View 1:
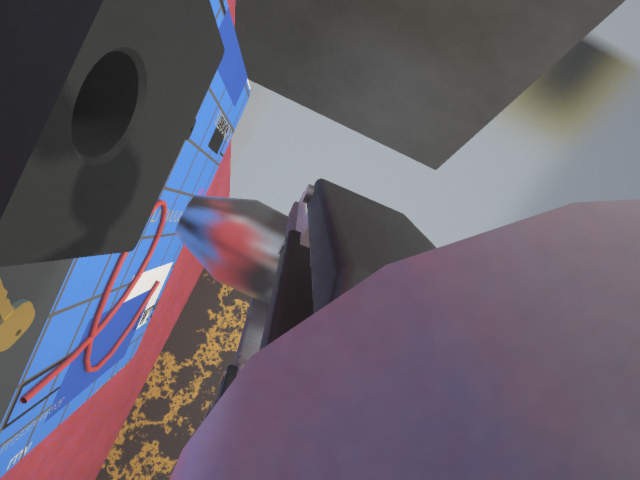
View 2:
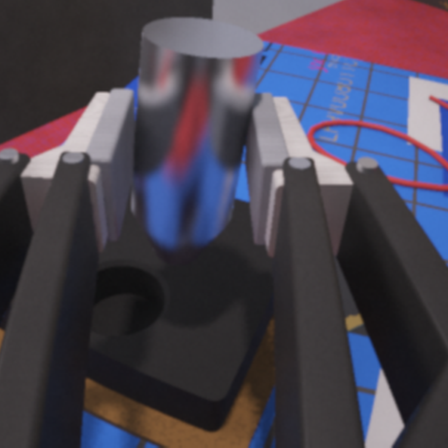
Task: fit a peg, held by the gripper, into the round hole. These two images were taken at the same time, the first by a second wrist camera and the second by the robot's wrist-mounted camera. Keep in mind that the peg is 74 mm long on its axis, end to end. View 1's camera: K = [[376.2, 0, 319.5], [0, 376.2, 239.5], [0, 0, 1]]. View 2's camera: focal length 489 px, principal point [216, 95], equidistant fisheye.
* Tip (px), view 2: [176, 249]
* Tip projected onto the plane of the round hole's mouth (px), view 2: [178, 304]
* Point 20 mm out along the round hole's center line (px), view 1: [173, 137]
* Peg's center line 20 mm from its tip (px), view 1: [239, 240]
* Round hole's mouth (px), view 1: [113, 109]
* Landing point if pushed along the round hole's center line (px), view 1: [95, 174]
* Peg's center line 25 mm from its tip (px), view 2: [183, 190]
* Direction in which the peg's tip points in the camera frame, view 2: [-0.13, 0.90, 0.42]
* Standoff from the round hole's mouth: 31.6 mm
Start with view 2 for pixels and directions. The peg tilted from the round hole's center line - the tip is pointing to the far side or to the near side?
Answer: Near side
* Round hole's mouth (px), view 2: [119, 296]
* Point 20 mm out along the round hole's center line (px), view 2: [114, 263]
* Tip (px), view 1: [185, 214]
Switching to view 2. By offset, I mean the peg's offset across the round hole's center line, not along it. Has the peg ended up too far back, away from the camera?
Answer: No
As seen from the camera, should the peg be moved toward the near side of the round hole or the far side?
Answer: far
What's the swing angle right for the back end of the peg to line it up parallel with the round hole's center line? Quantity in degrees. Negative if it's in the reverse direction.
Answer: -6
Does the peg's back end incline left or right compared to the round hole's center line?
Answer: Right
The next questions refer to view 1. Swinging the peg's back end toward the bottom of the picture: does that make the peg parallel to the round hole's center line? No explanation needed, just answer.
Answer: No
